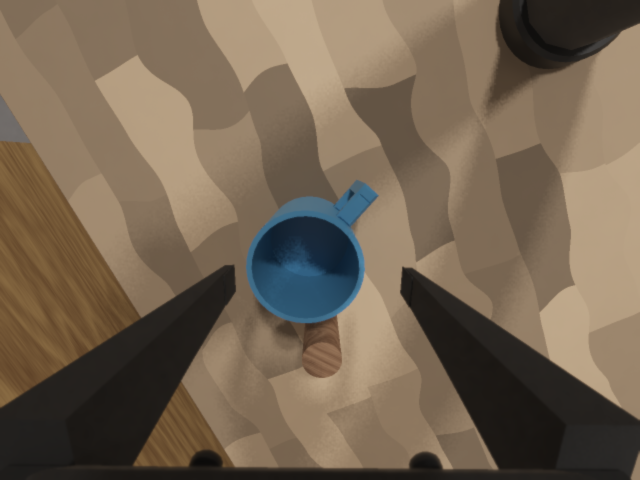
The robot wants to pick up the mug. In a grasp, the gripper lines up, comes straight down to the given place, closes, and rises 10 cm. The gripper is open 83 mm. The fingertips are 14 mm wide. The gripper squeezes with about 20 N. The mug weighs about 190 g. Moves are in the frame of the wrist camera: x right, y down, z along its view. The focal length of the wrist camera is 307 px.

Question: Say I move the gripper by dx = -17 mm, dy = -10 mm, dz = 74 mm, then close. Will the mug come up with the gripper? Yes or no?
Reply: No
